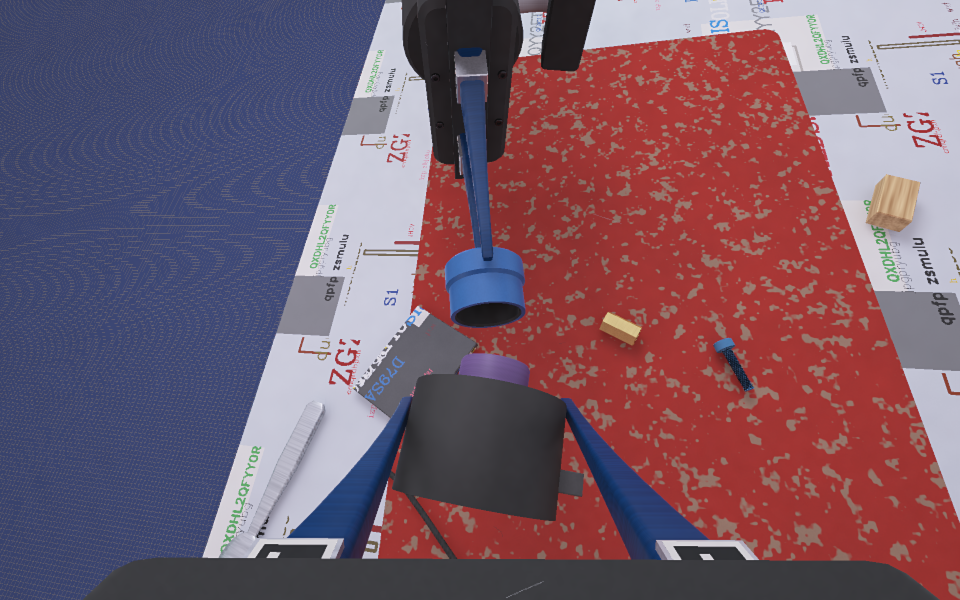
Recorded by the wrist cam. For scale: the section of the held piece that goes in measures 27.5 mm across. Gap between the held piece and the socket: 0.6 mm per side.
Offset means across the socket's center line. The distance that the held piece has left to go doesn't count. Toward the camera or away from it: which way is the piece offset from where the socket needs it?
Toward
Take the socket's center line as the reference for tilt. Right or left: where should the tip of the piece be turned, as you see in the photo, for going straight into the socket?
left
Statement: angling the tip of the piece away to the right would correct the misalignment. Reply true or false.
false
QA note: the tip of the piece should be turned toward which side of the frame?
Left
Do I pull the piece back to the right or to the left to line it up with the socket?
left
